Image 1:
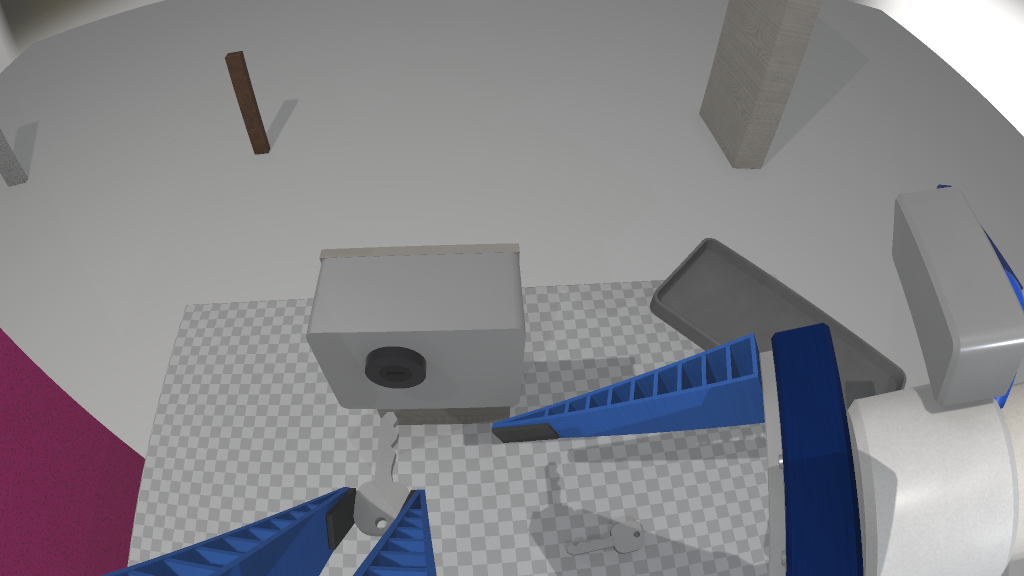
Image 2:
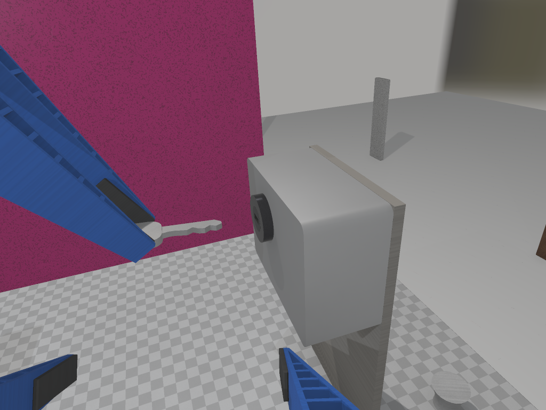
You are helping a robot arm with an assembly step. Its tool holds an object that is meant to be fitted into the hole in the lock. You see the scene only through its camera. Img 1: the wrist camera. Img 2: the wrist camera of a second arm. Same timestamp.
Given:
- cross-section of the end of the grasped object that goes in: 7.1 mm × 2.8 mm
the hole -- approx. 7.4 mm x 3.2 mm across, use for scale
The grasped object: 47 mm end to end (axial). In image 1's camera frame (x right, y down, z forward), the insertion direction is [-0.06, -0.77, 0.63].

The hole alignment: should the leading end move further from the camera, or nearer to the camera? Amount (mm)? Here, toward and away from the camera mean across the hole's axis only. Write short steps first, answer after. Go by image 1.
Image 1: leading end at (391, 413), hole at (395, 373)
Image 2: leading end at (221, 224), hole at (256, 218)
Let g be the gap along the axis, d the offset away from image 1's camera, and s the offset to the right in image 1
s ≈ -0.6 mm
In image 1 it looks 14.9 mm out along the axis: 0.87 g + 0.5 d = 14.9
In image 2 it looks -0.7 mm across the axis (down is positive): 0.76 d + 0.65 s = -0.7
Solving: g = 17.4 mm, d = -0.4 mm
Final answer: Further, 0.4 mm
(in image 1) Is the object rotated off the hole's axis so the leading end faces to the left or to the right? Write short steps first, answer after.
Leading end at (391, 413)
30 mm back along its center line: (384, 489)
If it were straight, that would be at (387, 490)
The difference has a component of 2.9 px to the left
At about 2.91 px/mm, that's 2.9 / 2.91 = 1.0 mm
Its tail end leans asin(1.0 / 30) = 2° that way, so its leading end points to the right
Final answer: Right
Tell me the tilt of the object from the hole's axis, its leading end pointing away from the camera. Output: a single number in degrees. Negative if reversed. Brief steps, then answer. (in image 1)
If it were straight, the object would be seen about 65° from end-on
It's seen about 61° from end-on
Its tail end leans 65 - 61 = 4° nearer to the camera, so its leading end points further from the camera
Final answer: +4
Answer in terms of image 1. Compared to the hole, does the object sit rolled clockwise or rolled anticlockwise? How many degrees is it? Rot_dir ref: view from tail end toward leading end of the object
0 deg
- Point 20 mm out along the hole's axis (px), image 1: (392, 420)
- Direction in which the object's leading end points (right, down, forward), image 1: [-0.04, -0.74, 0.68]
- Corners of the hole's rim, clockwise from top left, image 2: (254, 212), (258, 219), (258, 225), (254, 218)
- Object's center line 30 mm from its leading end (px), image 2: (157, 233)
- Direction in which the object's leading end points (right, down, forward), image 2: [0.96, -0.13, 0.26]
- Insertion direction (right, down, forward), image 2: [0.95, -0.19, 0.25]
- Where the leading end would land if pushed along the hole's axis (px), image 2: (256, 217)
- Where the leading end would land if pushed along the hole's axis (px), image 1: (393, 373)
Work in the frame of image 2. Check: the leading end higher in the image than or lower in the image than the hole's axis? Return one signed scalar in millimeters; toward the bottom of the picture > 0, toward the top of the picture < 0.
-0.7
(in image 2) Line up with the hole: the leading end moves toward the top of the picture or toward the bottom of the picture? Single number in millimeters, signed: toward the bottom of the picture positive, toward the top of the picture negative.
+0.7
